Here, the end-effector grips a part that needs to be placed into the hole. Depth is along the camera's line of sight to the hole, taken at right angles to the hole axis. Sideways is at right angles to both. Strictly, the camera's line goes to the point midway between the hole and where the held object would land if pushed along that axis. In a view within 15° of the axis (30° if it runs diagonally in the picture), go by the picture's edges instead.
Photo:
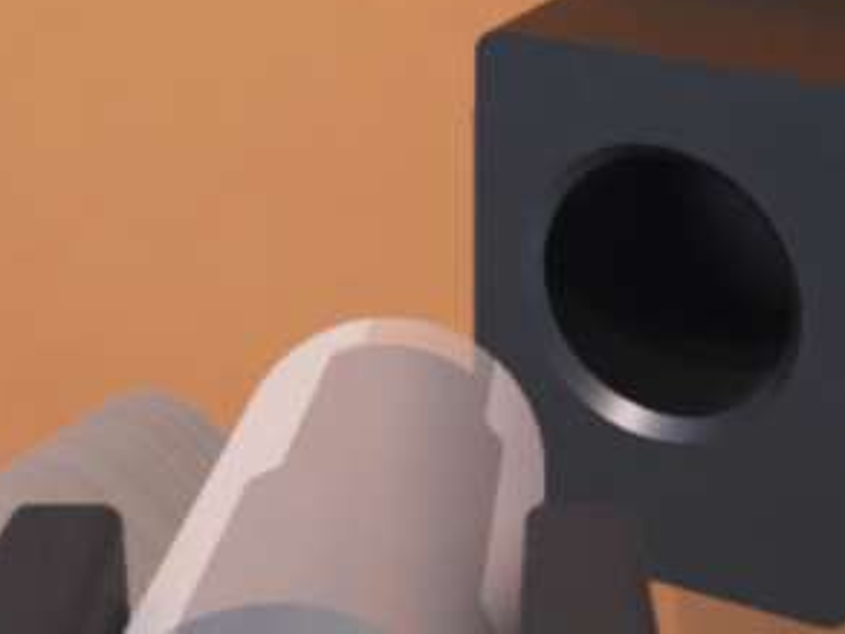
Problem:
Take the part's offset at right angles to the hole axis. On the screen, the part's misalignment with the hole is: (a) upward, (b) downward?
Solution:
(a) upward

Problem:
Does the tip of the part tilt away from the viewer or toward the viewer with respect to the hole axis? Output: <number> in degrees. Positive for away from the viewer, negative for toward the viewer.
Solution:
25

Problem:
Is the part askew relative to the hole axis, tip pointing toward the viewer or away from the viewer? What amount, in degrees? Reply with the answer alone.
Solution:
away, 25 deg
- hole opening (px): (656, 293)
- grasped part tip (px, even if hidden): (390, 468)
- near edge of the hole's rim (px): (747, 216)
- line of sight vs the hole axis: 33 deg
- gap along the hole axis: 45 mm
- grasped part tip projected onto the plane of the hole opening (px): (630, 268)
